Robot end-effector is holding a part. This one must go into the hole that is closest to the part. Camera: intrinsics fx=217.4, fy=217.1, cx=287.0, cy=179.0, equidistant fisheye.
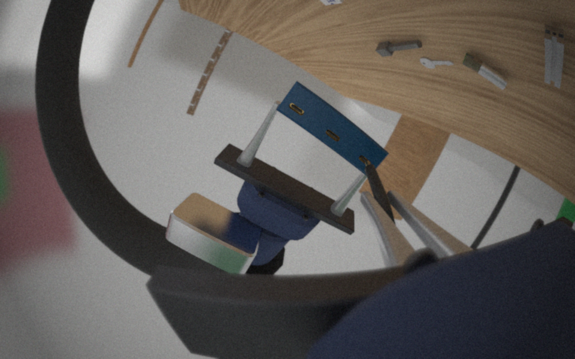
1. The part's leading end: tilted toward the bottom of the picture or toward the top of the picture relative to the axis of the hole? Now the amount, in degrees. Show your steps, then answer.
Leading end at (368, 167)
30 mm back along its center line: (382, 202)
If it were straight, that would be at (388, 195)
The difference has a component of 6.6 px toward the bottom of the picture
At about 2.32 px/mm, that's 6.6 / 2.32 = 2.8 mm
Its back end leans asin(2.8 / 30) = 5° that way, so its leading end points toward the top of the picture
Answer: up, 5 deg
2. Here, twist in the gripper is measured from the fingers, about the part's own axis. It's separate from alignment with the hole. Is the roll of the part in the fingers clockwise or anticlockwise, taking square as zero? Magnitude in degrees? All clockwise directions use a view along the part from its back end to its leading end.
anticlockwise, 26 deg
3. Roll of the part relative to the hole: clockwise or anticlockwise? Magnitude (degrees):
clockwise, 28 deg
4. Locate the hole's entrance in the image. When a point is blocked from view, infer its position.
(365, 160)
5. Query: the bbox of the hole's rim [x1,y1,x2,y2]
[358, 155, 371, 166]
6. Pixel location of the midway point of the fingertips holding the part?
(378, 195)
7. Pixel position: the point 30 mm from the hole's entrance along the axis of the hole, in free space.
(381, 183)
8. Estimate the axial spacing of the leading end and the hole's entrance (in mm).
13.3 mm
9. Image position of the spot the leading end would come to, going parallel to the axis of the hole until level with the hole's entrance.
(362, 158)
